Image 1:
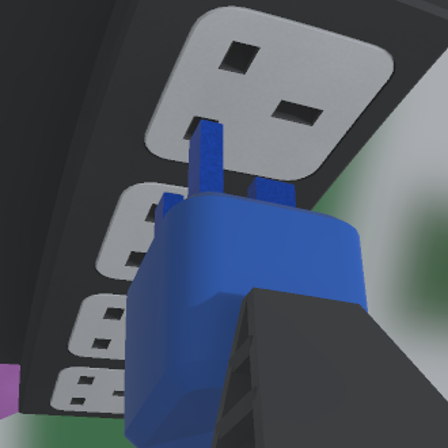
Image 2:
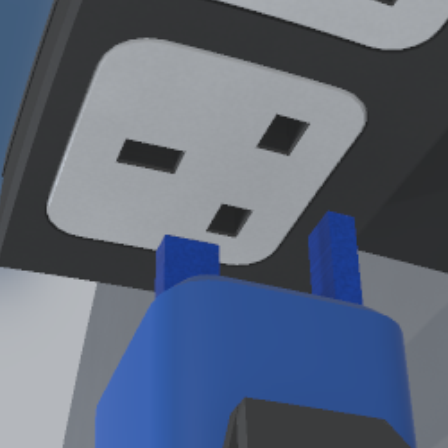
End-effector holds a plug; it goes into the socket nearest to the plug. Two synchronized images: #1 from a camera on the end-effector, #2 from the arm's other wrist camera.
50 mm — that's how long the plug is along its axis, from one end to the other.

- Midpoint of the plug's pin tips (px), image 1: (234, 177)
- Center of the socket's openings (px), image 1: (263, 105)
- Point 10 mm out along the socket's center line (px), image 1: (265, 142)
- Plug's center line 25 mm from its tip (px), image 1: (236, 292)
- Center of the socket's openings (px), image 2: (197, 166)
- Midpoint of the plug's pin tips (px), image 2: (237, 255)
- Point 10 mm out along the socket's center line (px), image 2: (195, 216)
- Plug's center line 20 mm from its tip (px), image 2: (240, 374)
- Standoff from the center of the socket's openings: 17.9 mm
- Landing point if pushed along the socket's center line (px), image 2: (237, 164)
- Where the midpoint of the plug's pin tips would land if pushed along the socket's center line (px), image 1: (232, 107)
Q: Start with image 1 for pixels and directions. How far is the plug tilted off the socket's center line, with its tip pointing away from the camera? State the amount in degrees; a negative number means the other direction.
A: +0.1
